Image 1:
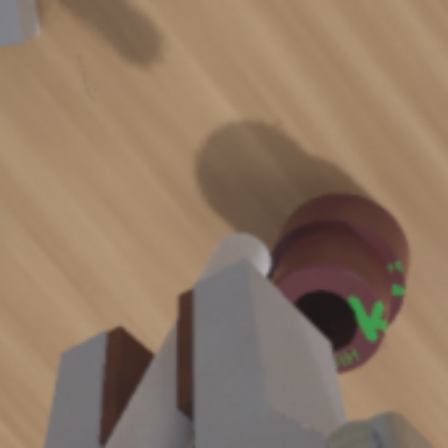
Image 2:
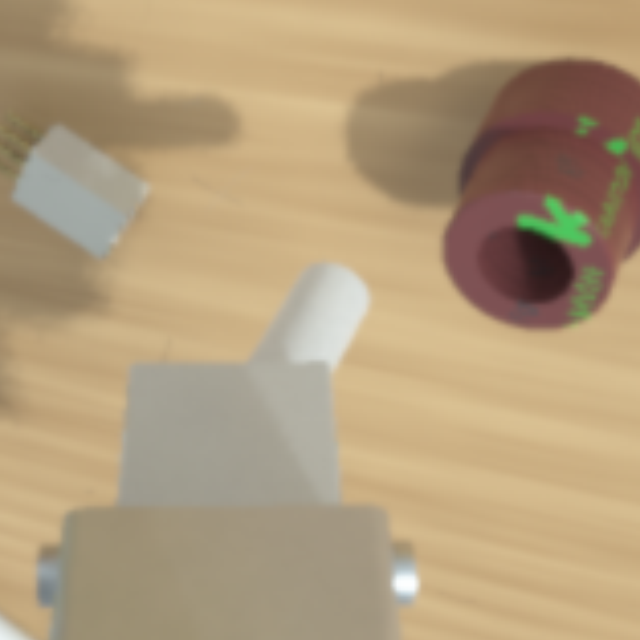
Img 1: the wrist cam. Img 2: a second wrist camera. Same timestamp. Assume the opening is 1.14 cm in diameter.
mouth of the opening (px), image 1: (322, 322)
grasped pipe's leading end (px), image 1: (241, 259)
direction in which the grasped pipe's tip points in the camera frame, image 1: [0.24, -0.44, 0.87]
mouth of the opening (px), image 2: (525, 265)
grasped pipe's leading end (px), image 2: (333, 292)
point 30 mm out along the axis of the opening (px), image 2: (447, 443)
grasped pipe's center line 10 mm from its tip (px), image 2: (301, 348)
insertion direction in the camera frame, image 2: [0.40, -0.66, 0.63]
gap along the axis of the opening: 12.1 mm
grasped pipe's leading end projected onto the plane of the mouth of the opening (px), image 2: (368, 230)
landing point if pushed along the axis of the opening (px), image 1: (256, 227)
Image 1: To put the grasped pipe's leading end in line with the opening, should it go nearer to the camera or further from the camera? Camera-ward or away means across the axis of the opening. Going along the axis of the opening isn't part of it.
further
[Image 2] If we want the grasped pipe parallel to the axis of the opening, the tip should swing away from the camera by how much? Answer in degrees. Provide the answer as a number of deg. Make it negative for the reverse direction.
0
